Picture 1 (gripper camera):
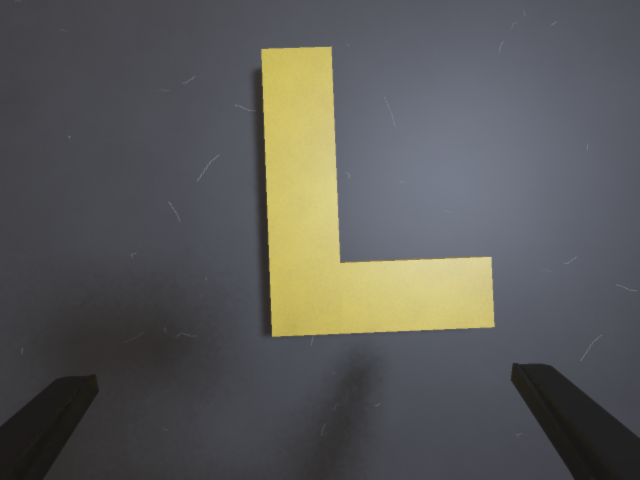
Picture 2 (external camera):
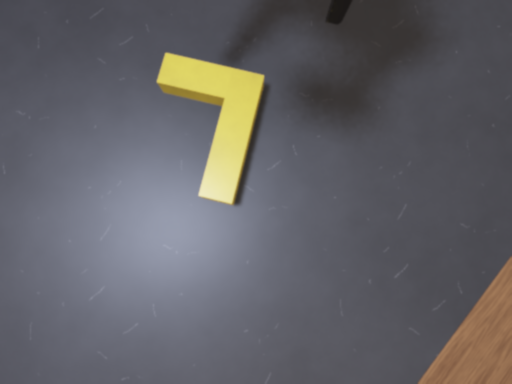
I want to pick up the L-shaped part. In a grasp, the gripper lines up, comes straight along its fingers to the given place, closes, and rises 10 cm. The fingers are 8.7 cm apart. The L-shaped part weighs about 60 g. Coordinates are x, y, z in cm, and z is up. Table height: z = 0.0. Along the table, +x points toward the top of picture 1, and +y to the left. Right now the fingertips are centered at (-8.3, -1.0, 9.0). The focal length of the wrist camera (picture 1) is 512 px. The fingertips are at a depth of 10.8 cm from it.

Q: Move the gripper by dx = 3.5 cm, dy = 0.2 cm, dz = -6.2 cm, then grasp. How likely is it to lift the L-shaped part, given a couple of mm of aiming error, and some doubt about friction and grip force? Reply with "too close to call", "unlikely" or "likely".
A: unlikely

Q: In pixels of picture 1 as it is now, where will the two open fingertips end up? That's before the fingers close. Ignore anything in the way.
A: (169, 228) and (431, 223)

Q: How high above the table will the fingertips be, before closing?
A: 2.9 cm
